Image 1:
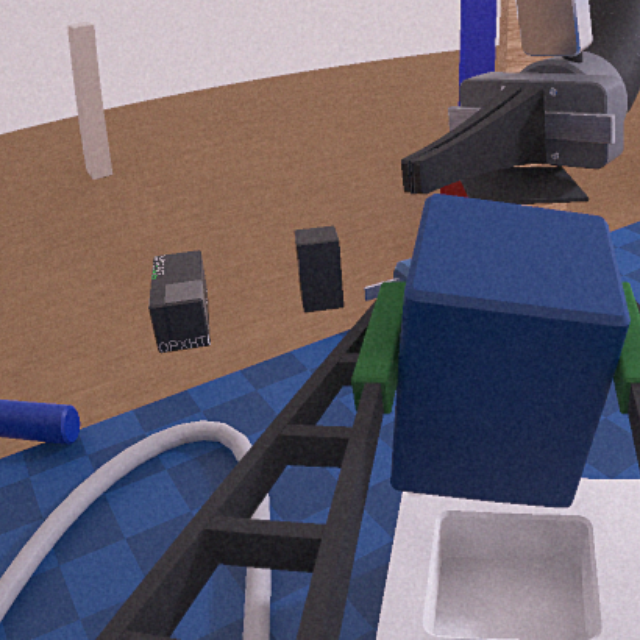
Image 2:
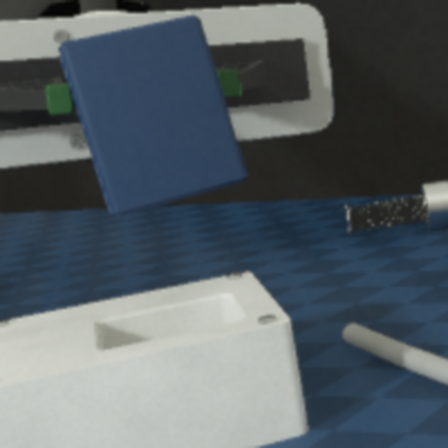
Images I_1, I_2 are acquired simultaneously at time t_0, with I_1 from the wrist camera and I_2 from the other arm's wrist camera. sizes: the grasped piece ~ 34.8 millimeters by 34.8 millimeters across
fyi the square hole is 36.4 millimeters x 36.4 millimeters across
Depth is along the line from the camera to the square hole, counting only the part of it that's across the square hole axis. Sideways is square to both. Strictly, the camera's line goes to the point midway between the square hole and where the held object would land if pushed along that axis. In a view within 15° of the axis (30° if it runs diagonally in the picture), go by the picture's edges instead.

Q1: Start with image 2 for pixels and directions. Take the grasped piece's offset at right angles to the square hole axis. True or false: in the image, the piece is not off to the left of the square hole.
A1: True
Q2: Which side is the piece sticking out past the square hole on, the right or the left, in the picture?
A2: right
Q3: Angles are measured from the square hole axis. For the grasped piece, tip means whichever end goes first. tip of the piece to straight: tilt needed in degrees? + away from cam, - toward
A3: +4.6°
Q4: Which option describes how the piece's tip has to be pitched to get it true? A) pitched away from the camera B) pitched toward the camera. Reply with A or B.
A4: A
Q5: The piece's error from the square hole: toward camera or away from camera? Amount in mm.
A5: Toward camera, 6.1 mm.
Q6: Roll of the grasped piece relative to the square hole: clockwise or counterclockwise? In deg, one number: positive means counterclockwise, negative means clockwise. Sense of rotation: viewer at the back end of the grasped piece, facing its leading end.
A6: 1.2
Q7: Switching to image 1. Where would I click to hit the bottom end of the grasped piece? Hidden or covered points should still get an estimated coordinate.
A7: (484, 439)
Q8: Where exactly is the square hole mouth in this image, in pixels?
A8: (513, 572)
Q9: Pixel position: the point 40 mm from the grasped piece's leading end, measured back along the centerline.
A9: (514, 276)
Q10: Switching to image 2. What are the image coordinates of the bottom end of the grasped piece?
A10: (177, 197)
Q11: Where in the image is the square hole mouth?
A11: (168, 319)
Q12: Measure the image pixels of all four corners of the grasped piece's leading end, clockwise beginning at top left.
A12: (113, 212), (229, 180), (245, 181), (118, 217)
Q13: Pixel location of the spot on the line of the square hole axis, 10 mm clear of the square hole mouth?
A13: (162, 285)
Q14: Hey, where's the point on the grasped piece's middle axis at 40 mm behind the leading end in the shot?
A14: (133, 55)
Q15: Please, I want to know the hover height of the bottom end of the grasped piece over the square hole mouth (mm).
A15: 34.8 mm
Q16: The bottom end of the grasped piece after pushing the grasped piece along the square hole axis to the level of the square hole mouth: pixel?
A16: (199, 318)
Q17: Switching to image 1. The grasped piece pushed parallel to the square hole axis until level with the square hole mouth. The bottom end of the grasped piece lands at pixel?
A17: (481, 550)
